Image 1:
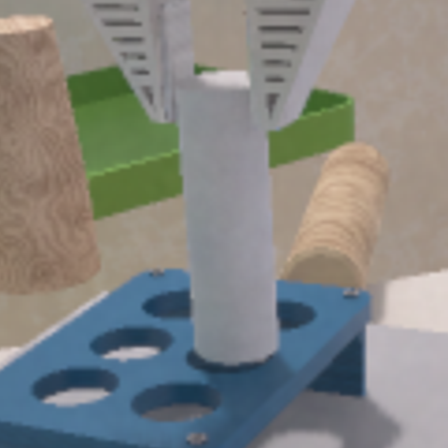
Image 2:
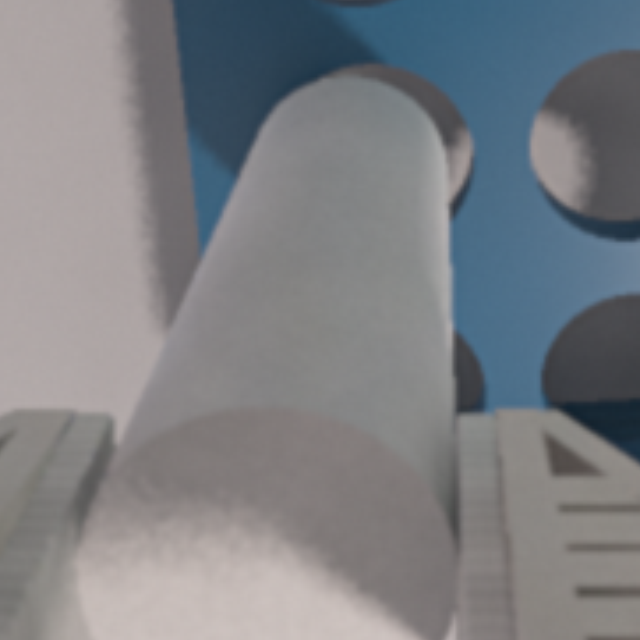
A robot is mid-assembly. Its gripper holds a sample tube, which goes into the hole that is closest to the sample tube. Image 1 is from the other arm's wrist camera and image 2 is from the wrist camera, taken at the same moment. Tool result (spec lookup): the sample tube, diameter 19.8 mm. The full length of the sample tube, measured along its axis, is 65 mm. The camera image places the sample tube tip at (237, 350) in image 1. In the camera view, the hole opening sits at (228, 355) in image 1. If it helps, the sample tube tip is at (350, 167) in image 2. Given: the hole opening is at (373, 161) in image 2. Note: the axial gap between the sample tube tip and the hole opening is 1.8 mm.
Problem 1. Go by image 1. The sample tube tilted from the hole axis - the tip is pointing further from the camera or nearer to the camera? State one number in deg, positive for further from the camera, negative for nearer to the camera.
0
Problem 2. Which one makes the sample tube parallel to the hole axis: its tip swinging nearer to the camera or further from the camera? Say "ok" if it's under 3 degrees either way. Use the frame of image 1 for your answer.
ok
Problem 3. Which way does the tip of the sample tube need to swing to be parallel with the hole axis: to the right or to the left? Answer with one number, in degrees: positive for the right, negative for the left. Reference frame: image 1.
0
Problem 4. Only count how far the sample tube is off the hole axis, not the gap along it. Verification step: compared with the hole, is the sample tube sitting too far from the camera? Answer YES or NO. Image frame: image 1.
NO
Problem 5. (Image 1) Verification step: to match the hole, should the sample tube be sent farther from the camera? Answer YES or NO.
YES
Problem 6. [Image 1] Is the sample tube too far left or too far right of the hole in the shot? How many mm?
Right, 2 mm
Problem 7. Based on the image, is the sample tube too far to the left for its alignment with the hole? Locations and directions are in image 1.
No
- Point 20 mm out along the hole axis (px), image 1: (223, 277)
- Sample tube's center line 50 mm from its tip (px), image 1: (224, 146)
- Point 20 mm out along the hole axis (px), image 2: (363, 235)
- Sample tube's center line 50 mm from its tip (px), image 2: (298, 427)
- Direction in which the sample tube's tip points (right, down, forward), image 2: [-0.01, -0.24, 0.97]
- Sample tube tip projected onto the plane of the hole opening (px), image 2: (351, 161)
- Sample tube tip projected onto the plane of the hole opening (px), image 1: (237, 357)
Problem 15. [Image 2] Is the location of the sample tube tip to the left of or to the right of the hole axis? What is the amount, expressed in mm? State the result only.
Left, 2 mm
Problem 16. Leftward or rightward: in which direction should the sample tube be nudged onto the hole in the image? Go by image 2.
Rightward
